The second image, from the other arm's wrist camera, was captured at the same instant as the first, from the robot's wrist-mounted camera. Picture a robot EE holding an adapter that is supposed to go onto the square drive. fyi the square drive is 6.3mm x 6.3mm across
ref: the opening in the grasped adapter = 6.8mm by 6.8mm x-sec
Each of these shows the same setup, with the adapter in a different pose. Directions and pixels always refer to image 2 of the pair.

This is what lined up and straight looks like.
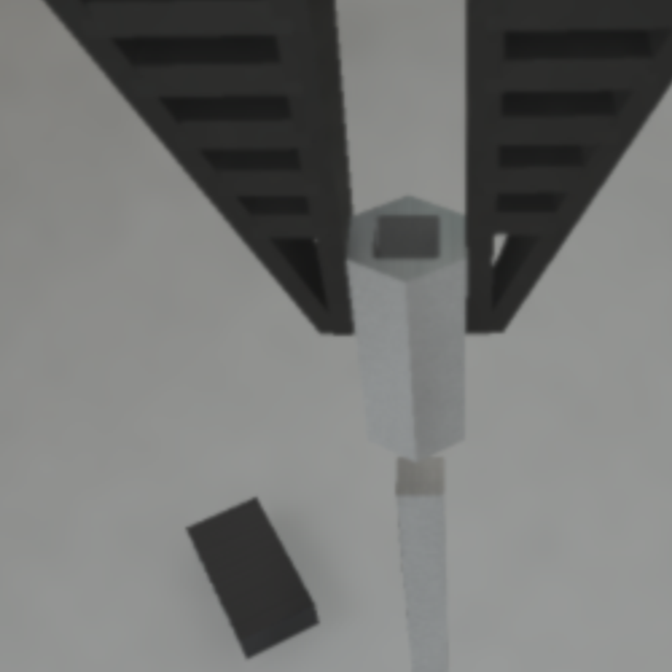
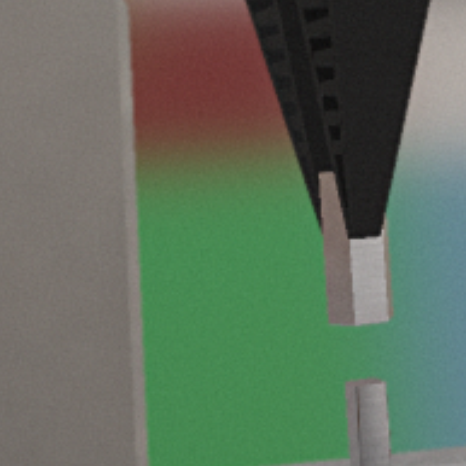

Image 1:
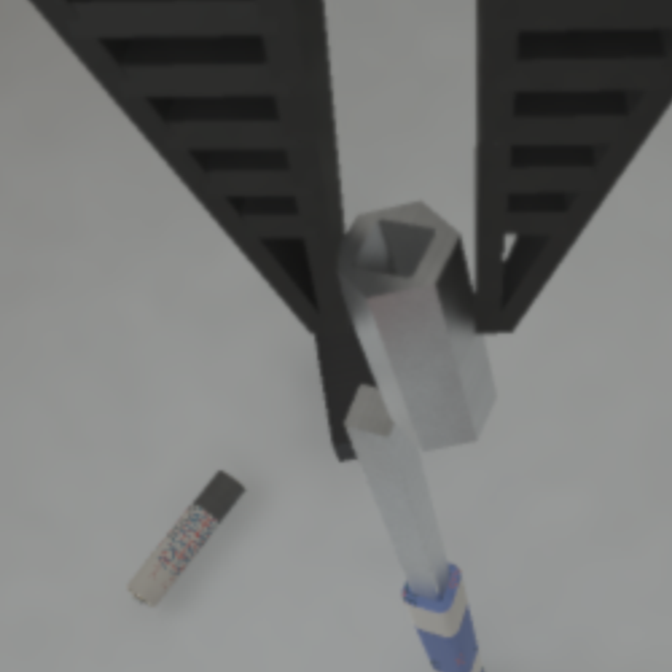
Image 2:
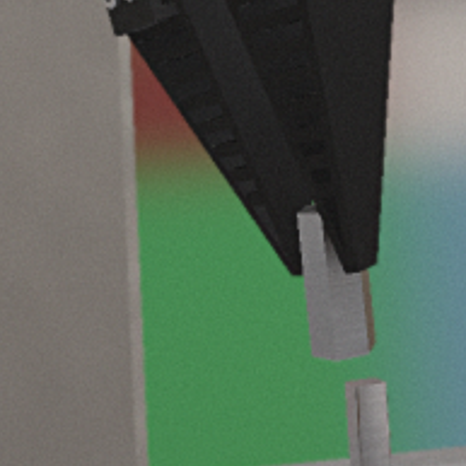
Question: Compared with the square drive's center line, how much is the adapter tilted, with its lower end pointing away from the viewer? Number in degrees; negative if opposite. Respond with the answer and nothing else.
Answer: 7.9

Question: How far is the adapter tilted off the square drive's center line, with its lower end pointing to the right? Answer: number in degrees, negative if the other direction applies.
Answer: 2.2

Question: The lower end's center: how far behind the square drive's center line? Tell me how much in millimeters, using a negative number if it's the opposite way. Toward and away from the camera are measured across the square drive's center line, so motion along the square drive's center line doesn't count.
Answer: 9.1

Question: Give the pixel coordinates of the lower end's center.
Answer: [344, 350]

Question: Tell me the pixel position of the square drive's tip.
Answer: [365, 382]

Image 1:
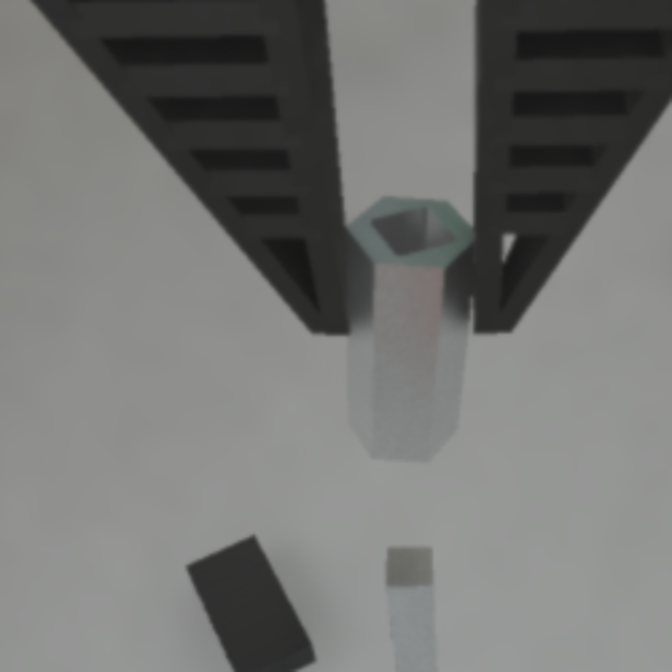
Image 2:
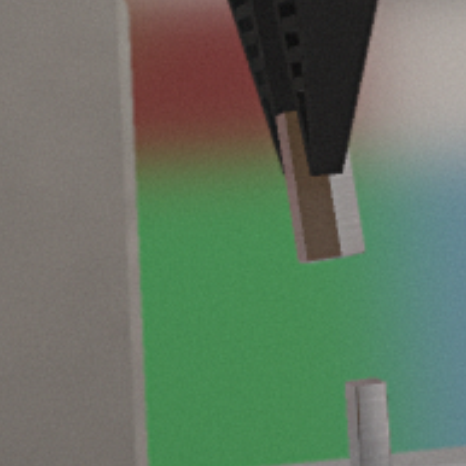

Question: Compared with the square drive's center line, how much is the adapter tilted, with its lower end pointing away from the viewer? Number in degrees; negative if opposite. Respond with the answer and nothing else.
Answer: -2.8

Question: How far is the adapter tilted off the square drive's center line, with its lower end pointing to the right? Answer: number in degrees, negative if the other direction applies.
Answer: 5.5

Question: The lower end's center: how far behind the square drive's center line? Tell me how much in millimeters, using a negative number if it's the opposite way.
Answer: -1.6

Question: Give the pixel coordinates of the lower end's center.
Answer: [331, 258]

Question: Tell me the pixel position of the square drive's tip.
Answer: [365, 382]

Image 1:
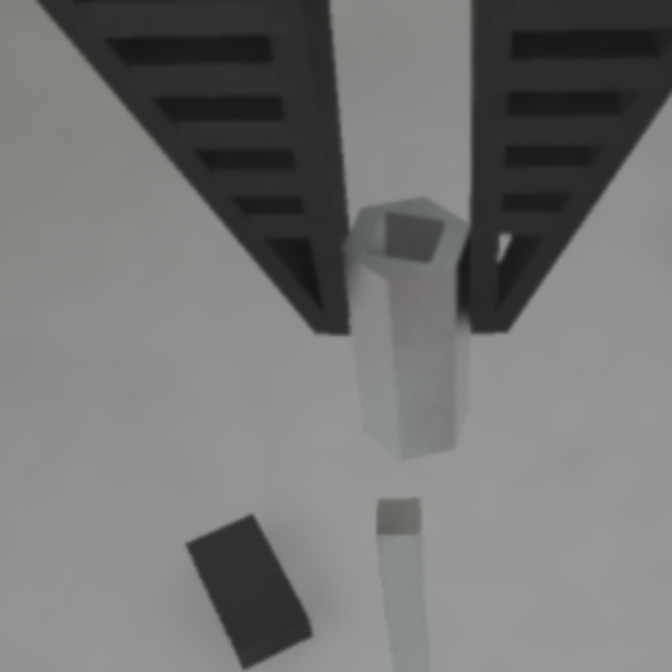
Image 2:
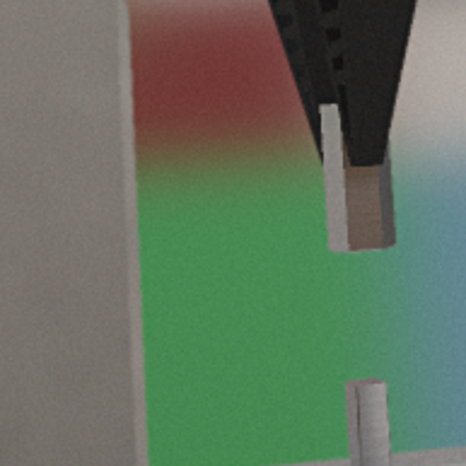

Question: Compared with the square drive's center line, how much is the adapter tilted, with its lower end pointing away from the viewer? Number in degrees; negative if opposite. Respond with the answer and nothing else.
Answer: 0.0

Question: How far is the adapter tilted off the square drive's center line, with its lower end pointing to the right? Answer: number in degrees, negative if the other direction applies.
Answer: 0.0

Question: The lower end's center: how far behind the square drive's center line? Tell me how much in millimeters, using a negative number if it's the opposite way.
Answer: 4.2

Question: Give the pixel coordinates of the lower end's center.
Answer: [363, 248]

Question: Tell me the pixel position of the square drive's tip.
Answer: [365, 382]

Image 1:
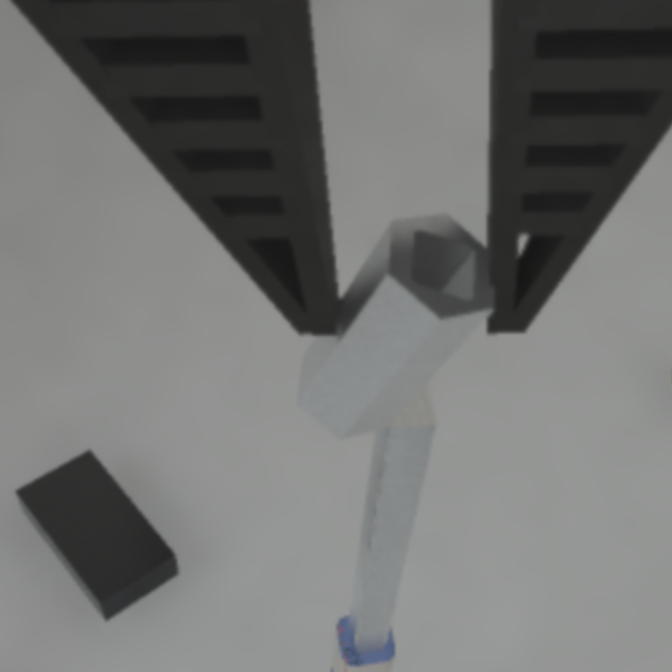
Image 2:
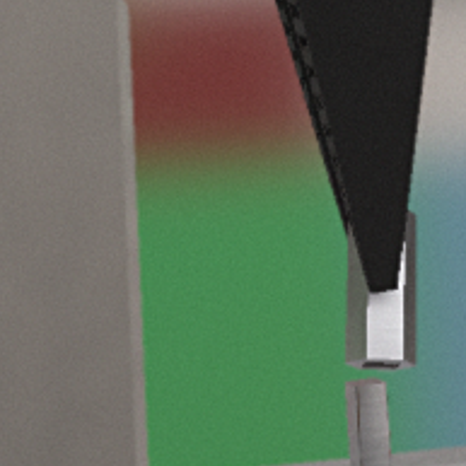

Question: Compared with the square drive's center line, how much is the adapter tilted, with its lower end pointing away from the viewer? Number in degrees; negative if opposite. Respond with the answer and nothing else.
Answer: -18.5

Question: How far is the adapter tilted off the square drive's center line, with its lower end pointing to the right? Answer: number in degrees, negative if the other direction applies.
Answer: -5.0

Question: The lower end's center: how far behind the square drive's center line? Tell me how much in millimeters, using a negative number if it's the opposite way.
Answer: -8.2

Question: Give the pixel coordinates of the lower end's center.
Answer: [380, 365]

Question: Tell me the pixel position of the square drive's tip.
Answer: [365, 382]
